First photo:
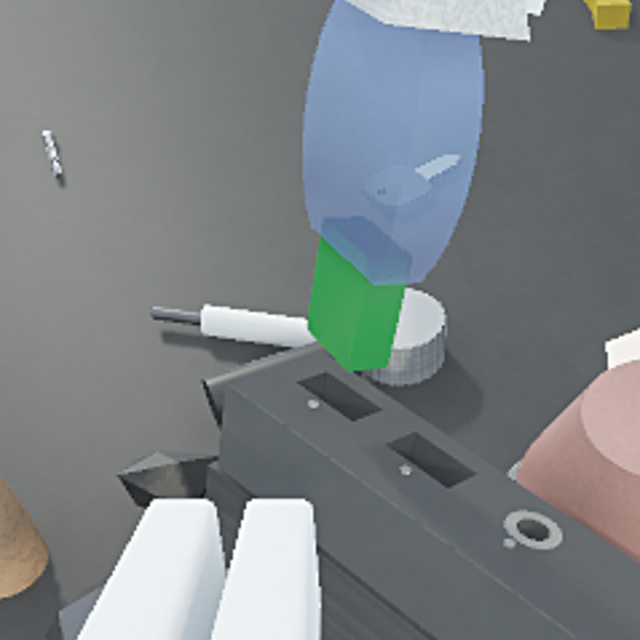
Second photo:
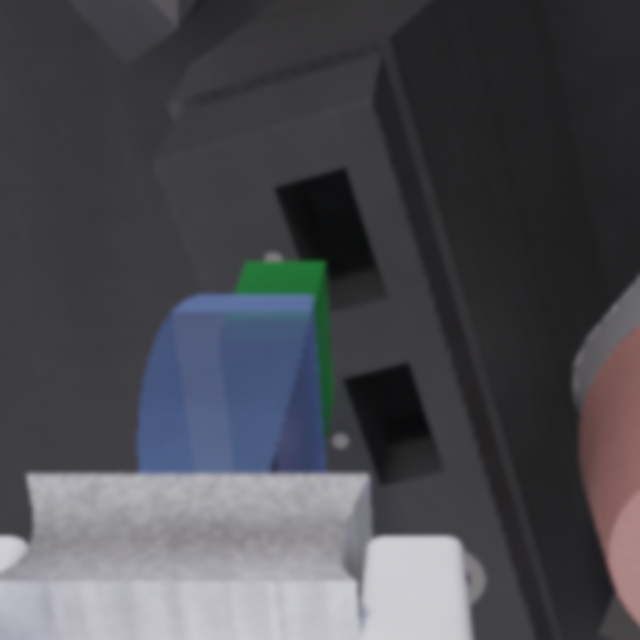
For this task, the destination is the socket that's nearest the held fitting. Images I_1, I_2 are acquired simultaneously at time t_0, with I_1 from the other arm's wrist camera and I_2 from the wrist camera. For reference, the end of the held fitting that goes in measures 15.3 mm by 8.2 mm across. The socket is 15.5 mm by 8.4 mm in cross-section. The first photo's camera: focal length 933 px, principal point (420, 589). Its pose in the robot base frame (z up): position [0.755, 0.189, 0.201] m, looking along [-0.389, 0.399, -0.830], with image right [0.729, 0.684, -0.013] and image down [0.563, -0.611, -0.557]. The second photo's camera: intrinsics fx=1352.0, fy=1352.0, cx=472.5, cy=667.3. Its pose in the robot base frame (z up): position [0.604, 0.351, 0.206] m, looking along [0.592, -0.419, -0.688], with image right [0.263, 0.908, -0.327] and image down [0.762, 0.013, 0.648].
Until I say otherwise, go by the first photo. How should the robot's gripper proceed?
Twist the held fitting 15.2 degrees counterclockwise, as seen from its back end. Move the held fitting 6 mm to the far side. Then push it straight in.
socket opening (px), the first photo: (339, 395)
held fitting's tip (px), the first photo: (346, 348)
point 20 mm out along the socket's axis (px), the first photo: (358, 298)
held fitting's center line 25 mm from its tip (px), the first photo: (372, 208)
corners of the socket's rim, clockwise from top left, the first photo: (295, 381), (327, 371), (383, 410), (352, 421)
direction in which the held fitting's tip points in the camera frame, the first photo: [-0.22, 0.73, 0.65]
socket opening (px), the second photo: (332, 244)
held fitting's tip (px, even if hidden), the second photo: (292, 327)
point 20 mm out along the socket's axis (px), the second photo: (316, 316)
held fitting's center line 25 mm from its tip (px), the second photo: (264, 438)
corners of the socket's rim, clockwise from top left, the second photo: (273, 187), (345, 167), (388, 297), (319, 315)
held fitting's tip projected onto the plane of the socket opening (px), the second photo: (304, 281)
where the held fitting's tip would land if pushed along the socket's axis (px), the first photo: (334, 410)
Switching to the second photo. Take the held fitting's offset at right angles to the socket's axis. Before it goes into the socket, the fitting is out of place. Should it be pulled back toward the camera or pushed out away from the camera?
Pulled back
